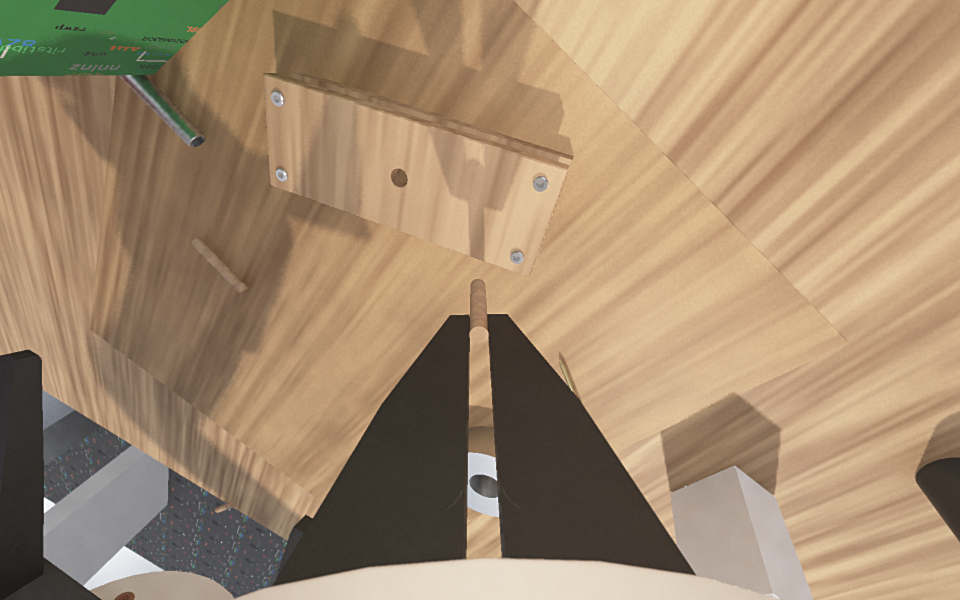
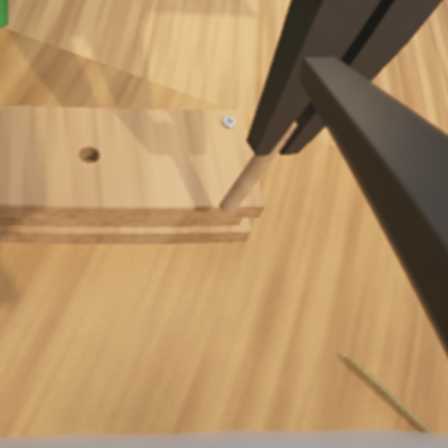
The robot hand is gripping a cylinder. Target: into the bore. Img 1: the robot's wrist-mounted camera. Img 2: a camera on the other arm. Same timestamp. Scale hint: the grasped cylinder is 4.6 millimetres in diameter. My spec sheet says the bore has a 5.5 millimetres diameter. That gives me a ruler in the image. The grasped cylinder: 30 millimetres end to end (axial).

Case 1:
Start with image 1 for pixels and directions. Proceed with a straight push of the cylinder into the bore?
No. Tilt the cylinder's tail end 17 degrees left and 5 degrees toward the bottom of the picture, pivoting on its tip. Move the cylinder 27.0 mm left and 28.9 mm toward the top of the picture. Then guide it straight in.
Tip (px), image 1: x=477, y=285
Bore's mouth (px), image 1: x=398, y=178
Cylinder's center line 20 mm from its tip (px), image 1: x=478, y=315
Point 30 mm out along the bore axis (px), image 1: x=340, y=206
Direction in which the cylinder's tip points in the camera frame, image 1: [-0.01, -0.42, 0.91]
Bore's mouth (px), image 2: x=89, y=154
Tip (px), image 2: x=226, y=208
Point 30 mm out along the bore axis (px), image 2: x=101, y=78
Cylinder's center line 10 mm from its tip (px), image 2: x=246, y=181
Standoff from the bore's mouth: 6.9 mm
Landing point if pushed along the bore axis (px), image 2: x=220, y=222
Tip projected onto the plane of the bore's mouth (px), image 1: x=484, y=275
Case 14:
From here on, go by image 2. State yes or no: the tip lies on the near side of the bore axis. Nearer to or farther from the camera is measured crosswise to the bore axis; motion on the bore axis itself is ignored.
Yes
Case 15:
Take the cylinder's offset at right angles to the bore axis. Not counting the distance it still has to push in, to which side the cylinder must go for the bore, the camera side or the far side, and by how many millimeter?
To the far side, 9.1 mm.
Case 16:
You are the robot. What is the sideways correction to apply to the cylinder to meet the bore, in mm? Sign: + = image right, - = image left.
-38.5 mm
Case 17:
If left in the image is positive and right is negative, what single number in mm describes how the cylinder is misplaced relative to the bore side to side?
-38.5 mm
